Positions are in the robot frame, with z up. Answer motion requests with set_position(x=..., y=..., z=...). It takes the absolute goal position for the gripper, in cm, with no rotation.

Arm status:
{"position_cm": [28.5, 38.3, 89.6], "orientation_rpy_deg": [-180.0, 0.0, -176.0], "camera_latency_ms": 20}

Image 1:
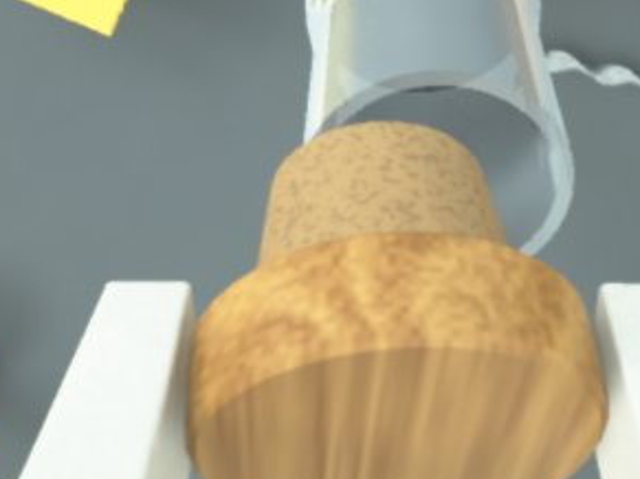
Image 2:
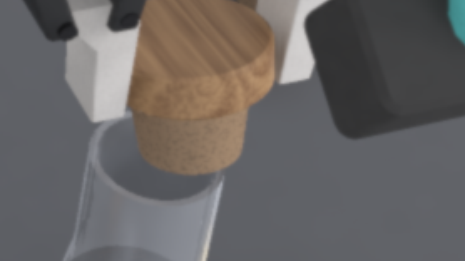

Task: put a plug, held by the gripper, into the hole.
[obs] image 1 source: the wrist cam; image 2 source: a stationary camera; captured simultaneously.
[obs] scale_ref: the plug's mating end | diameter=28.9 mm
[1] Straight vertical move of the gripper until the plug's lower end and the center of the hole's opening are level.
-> set_position(x=28.5, y=38.3, z=89.2)
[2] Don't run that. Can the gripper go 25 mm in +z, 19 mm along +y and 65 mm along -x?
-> set_position(x=22.0, y=40.2, z=92.1)
